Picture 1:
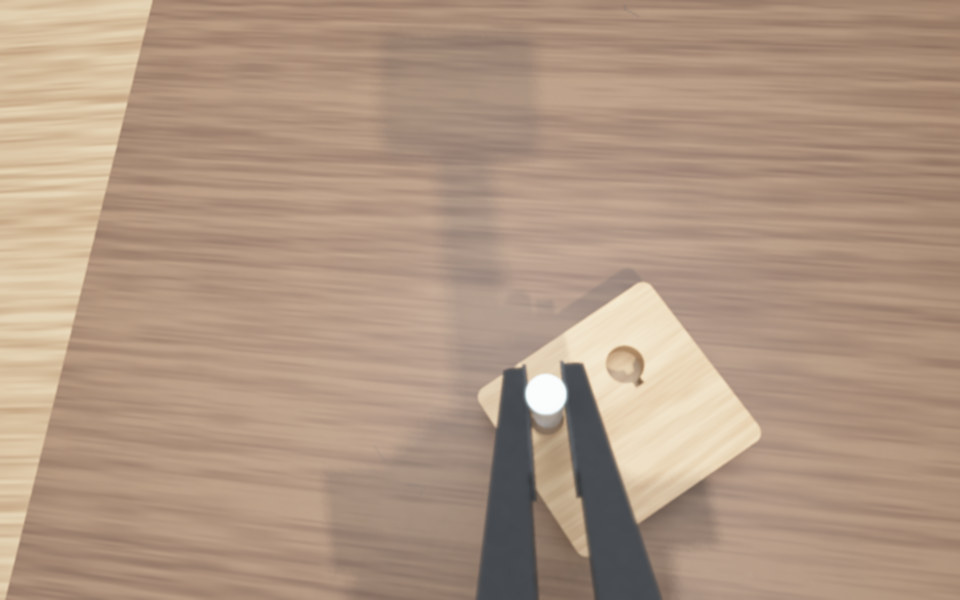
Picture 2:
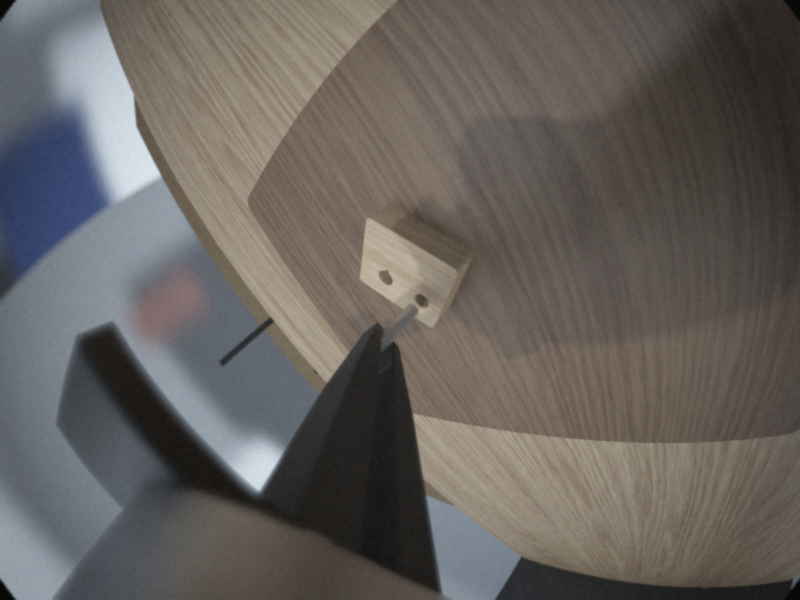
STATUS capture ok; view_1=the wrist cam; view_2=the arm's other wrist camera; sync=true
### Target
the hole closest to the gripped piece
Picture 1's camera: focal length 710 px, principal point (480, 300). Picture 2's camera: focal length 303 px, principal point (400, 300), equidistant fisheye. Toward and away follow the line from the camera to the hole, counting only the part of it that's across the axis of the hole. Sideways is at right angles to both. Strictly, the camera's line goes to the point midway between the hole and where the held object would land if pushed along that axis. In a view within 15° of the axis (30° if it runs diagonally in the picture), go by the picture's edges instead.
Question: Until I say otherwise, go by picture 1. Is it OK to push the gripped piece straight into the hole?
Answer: Yes. It's lined up and straight, so push it straight in.
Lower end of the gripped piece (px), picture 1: (547, 412)
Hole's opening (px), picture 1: (546, 417)
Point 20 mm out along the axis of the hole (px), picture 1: (545, 410)
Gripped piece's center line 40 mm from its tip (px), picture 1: (546, 394)
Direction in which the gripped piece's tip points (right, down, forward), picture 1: [0.10, 0.24, 0.97]
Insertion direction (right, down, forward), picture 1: [0.10, 0.24, 0.97]
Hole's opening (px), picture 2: (421, 301)
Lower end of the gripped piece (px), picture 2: (413, 308)
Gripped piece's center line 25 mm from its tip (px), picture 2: (384, 340)
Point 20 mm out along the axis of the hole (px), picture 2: (399, 325)
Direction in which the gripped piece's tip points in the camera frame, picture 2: [0.57, -0.58, 0.58]
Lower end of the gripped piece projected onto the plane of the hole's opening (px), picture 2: (420, 301)
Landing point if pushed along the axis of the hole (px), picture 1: (548, 415)
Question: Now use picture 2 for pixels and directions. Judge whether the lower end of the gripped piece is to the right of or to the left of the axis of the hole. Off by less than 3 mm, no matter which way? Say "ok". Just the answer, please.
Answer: ok
